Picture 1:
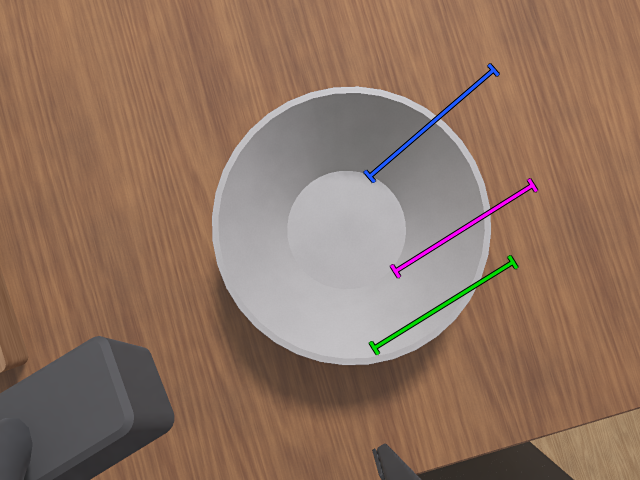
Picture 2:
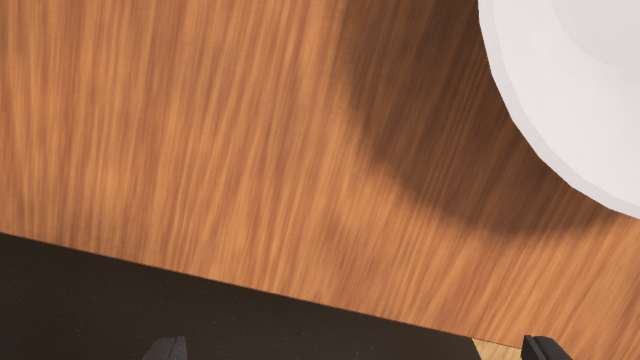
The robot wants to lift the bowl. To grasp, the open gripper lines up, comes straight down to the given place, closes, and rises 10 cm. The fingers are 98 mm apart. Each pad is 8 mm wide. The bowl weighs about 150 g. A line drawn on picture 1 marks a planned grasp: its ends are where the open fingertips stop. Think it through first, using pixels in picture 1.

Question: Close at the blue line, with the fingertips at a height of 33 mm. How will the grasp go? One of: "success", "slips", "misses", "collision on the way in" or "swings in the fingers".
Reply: Open fingertips: [369, 176] and [493, 69]
Way in: clear.
The fingers overlap it by 18 mm from their tips.
Width at the pads: 17 mm
Once gripped, the pads press on it about 20° from head-on.
Weight: about 150 g
Center of mass: [348, 227], 69 mm horizontally from the middle of where it's gripped
That's more twist than the pads can resist.
Answer: swings in the fingers
